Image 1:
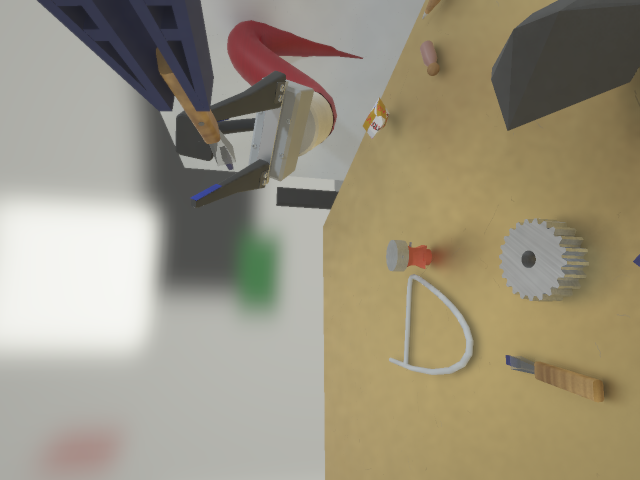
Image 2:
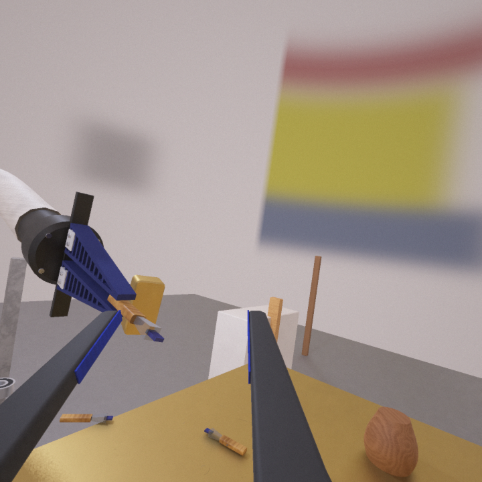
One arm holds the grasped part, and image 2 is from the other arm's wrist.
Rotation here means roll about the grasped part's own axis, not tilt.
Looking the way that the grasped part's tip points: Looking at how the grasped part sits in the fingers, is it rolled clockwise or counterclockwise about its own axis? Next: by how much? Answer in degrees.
counterclockwise, 15°
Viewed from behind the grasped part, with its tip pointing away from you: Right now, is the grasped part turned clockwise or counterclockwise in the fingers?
counterclockwise
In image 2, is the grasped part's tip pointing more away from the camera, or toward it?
toward
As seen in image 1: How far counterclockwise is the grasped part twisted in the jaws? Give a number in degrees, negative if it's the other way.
15
